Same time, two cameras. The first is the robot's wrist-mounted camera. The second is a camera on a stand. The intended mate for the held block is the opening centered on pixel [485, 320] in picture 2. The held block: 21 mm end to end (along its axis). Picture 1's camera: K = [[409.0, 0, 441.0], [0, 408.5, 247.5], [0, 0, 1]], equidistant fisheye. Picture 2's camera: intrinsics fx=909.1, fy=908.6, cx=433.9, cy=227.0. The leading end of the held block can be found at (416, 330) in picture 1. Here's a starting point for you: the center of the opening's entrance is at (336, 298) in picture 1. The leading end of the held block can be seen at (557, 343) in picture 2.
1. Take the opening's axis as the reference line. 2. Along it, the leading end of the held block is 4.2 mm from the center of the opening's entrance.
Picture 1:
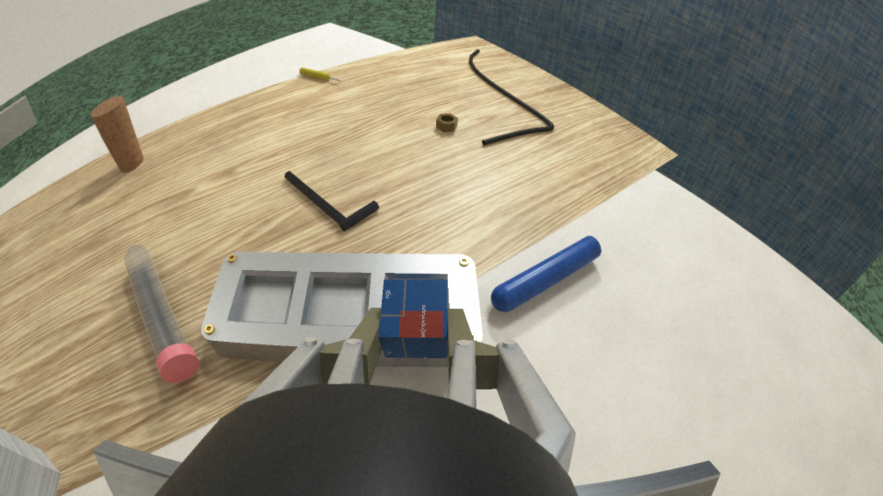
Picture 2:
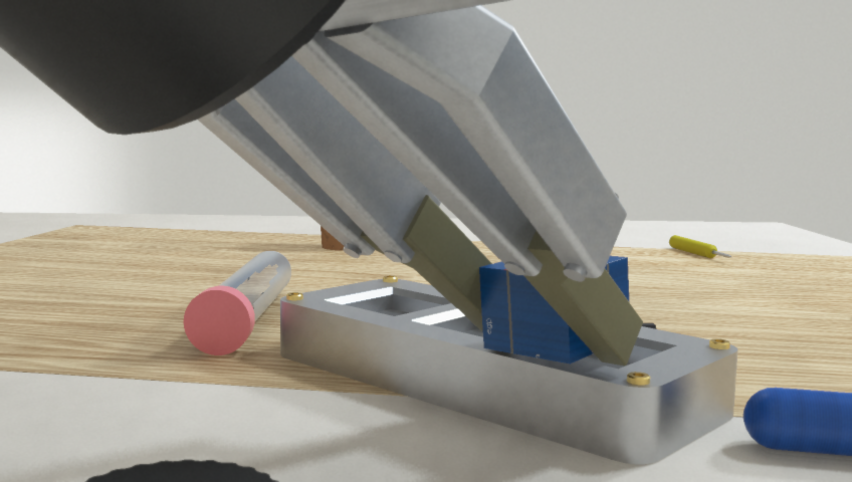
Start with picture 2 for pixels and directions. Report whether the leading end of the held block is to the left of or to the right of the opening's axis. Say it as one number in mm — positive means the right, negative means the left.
20
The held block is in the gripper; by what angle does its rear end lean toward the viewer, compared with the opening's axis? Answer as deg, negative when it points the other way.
0.5
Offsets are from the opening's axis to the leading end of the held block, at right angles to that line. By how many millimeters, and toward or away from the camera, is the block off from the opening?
39 mm toward the camera.
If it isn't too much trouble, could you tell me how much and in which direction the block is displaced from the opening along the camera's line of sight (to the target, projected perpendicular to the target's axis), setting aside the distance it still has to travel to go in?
39 mm toward the camera
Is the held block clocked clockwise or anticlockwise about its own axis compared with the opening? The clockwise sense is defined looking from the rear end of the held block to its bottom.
Clockwise
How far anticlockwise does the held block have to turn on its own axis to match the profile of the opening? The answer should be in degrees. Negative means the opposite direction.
2.1
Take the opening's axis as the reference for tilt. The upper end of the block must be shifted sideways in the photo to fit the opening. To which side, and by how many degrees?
Right, 4.9°
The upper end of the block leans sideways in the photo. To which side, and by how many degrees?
Left, 4.9°
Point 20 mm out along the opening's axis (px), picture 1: (330, 273)
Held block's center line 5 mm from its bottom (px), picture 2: (556, 324)
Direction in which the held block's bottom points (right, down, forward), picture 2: [0.07, 0.99, 0.13]
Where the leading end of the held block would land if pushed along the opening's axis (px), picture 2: (556, 359)
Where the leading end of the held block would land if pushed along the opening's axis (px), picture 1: (416, 334)
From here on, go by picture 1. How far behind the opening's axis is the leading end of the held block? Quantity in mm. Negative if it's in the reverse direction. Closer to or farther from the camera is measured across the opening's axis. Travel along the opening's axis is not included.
-26
